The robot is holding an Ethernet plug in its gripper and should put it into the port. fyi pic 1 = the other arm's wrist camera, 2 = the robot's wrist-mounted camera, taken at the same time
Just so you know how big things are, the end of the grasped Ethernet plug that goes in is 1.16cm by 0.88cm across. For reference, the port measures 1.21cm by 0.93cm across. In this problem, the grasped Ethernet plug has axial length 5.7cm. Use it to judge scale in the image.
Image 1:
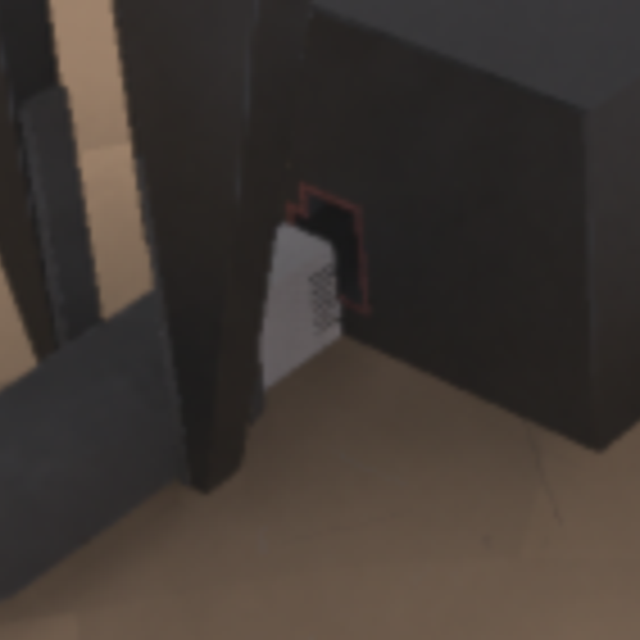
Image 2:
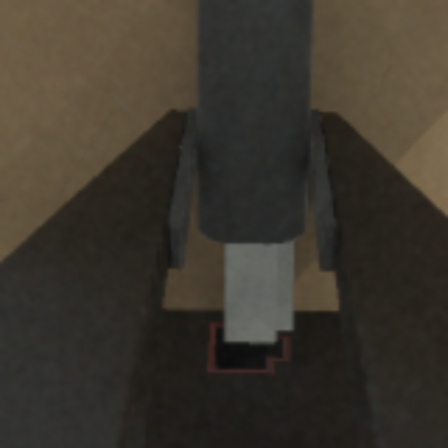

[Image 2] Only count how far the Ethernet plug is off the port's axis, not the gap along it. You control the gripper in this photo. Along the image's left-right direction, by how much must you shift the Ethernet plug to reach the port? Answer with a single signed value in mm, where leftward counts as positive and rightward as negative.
+1 mm

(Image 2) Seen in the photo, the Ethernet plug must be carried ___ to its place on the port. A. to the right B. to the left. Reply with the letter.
B

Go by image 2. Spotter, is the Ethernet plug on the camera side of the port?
No

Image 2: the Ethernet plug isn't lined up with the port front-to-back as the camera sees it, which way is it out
back, away from the camera

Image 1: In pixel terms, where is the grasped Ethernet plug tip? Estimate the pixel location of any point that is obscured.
(314, 279)

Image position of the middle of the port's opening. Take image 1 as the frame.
(334, 248)

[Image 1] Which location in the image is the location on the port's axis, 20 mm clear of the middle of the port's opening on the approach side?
(203, 339)

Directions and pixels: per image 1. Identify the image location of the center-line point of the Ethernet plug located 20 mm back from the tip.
(182, 370)

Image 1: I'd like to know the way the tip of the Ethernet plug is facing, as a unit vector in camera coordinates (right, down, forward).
[0.66, -0.50, 0.56]

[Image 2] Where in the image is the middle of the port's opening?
(241, 347)

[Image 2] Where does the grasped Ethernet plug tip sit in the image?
(251, 322)

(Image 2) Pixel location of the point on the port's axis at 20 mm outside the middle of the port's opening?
(241, 210)

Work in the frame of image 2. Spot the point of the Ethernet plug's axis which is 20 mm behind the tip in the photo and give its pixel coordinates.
(252, 185)

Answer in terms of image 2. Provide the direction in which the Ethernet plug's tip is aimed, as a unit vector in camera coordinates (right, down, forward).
[-0.04, 0.94, 0.35]

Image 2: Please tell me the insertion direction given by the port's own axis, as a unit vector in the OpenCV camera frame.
[-0.04, 0.94, 0.35]

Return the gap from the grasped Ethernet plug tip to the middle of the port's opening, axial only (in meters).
0.002 m

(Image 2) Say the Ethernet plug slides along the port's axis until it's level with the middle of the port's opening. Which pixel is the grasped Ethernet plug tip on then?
(250, 336)

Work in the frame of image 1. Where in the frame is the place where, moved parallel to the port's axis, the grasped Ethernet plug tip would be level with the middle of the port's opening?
(327, 269)

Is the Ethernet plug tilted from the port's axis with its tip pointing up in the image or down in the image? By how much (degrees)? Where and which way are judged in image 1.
0 degrees

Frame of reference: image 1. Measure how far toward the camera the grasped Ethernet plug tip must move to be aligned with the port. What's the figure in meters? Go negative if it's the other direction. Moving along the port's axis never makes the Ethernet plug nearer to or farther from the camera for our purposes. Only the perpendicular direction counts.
0.003

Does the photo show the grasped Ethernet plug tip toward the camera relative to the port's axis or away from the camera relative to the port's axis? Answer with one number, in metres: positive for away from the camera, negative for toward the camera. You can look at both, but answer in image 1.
0.003
